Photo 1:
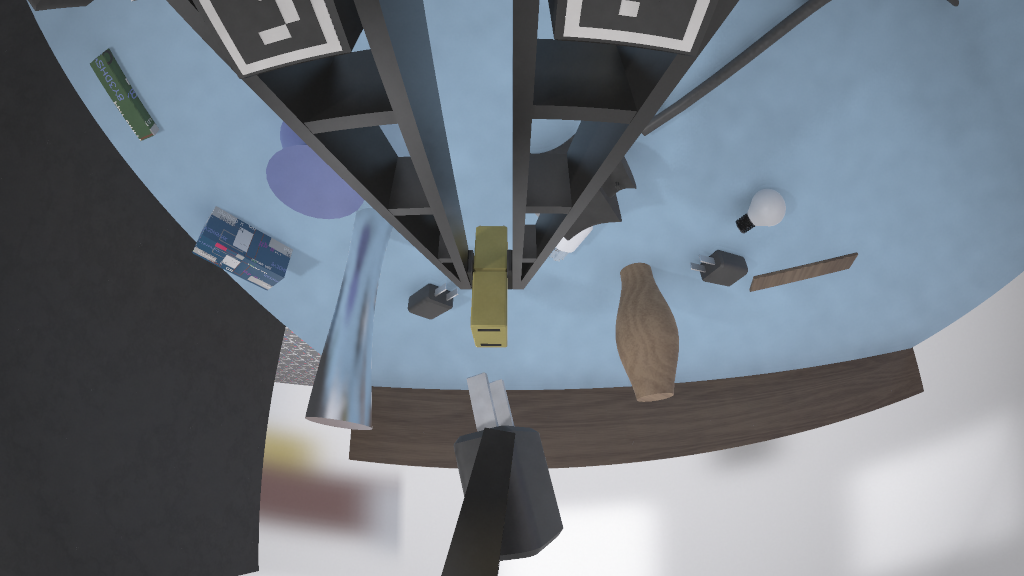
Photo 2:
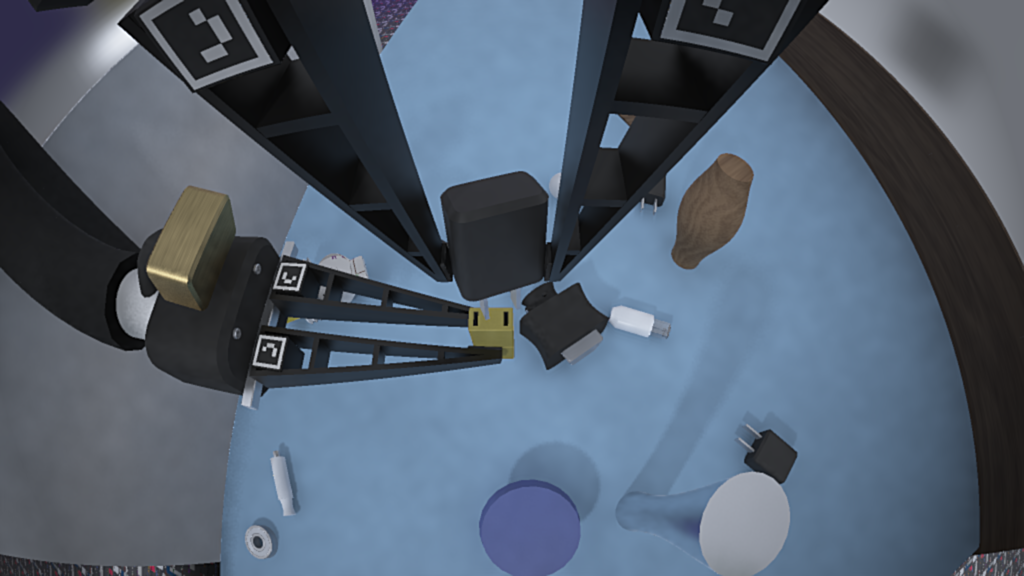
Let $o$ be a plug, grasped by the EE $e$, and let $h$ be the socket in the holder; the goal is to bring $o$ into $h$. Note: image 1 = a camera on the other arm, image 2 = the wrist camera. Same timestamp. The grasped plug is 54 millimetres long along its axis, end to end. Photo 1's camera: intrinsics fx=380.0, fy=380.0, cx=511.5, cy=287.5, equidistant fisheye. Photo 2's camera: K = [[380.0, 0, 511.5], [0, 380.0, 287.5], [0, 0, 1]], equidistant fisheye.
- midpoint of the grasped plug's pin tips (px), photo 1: (485, 378)
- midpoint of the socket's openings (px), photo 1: (489, 337)
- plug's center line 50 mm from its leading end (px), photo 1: (522, 534)
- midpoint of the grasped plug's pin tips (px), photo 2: (500, 309)
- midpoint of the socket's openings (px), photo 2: (490, 318)
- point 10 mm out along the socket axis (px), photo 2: (488, 308)
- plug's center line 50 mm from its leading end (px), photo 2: (494, 202)
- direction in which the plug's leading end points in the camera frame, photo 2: [0.01, 0.67, 0.74]
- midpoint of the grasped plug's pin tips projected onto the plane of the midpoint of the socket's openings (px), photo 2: (501, 321)
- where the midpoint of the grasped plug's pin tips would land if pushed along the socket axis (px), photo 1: (486, 343)
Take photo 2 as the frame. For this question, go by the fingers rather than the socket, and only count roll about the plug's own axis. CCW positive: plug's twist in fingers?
+22°
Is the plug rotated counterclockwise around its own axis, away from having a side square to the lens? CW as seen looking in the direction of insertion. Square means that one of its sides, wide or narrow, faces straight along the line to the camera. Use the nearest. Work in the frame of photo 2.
yes
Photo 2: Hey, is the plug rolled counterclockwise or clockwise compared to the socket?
counterclockwise
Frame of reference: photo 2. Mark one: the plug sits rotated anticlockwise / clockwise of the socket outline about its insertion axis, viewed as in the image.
anticlockwise
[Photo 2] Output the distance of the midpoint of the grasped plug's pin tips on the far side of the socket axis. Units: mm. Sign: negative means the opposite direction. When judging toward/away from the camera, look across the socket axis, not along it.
-2.1
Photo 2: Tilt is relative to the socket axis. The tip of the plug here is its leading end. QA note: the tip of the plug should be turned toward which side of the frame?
Right
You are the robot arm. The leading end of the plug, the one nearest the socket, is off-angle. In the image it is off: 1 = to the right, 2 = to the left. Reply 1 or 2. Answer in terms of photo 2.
2
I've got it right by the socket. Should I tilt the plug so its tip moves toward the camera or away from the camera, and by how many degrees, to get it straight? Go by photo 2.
Tip away from the camera, 13°
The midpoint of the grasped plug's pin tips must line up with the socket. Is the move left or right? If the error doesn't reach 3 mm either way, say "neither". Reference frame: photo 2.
left
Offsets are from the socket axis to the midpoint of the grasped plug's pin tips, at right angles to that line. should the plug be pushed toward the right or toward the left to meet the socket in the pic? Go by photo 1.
toward the right
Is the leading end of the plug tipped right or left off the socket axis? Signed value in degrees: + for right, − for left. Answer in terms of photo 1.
-13
